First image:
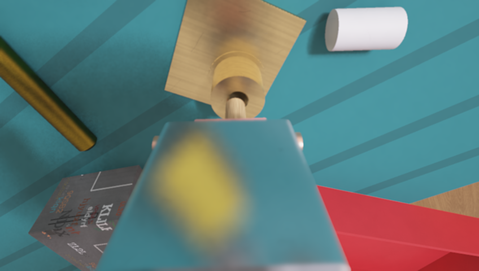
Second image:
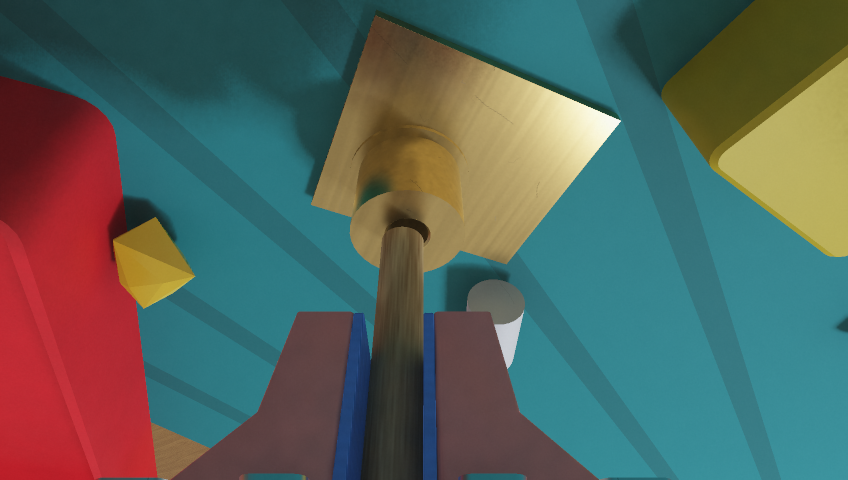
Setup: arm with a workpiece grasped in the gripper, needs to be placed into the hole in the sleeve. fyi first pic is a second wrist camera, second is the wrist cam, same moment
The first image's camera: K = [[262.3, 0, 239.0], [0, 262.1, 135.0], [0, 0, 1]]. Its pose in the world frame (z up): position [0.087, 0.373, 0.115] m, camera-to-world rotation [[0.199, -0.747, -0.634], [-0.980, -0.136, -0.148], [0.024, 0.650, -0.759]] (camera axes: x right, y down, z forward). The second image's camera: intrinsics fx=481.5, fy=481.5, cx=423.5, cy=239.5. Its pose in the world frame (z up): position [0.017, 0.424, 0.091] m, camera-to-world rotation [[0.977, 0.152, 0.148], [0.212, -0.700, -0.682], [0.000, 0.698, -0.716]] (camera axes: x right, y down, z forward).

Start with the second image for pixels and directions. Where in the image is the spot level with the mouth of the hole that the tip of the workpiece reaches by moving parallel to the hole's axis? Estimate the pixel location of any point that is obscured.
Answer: (403, 231)
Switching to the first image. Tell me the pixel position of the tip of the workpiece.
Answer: (235, 104)
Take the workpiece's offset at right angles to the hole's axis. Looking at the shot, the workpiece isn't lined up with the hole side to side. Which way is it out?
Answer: Left
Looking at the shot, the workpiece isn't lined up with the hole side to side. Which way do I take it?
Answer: Right
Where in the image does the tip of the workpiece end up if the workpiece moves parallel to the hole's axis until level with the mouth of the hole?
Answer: (235, 102)
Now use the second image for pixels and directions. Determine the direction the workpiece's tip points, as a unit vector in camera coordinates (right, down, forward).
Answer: [0.00, -0.70, 0.72]
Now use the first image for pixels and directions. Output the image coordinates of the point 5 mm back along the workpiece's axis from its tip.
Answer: (235, 111)
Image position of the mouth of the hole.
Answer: (237, 100)
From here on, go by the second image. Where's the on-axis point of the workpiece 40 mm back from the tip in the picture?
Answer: (393, 443)
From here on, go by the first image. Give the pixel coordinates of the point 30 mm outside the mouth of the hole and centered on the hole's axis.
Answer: (239, 150)
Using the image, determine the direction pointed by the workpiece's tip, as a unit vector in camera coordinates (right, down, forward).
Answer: [-0.02, -0.65, 0.76]
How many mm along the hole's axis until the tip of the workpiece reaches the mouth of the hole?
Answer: 1.9 mm
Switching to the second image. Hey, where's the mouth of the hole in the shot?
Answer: (407, 235)
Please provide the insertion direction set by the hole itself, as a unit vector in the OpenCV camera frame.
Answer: [0.00, -0.70, 0.72]
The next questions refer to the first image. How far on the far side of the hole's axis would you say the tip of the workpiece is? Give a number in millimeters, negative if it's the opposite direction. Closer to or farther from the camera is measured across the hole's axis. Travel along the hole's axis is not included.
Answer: 0.8
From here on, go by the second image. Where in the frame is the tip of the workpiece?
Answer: (402, 237)
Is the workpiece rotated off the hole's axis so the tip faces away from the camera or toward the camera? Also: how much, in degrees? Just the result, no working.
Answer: 0°
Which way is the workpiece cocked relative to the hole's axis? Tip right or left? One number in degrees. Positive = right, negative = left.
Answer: 0
